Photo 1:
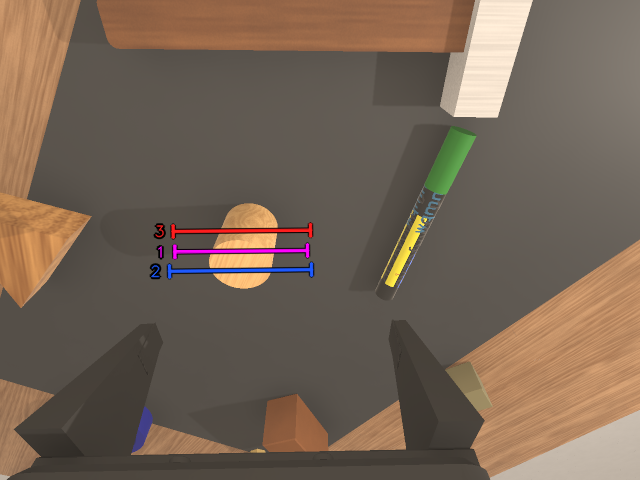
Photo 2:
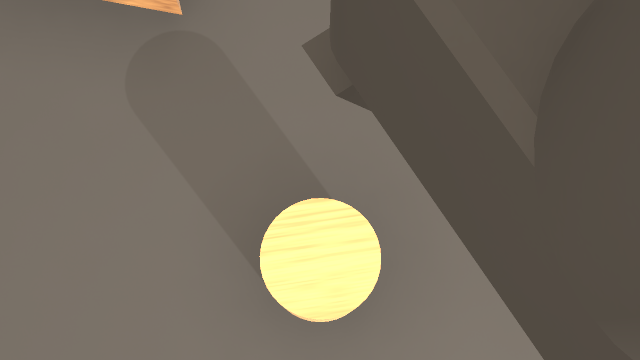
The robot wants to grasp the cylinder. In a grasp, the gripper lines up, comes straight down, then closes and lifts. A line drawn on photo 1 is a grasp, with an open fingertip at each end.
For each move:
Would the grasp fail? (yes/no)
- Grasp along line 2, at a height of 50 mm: yes
